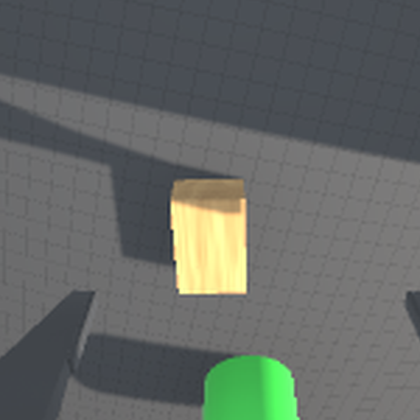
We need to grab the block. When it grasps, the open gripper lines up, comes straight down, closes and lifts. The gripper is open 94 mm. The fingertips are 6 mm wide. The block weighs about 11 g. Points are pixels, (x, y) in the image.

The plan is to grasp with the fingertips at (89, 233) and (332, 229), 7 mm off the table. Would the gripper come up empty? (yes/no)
no
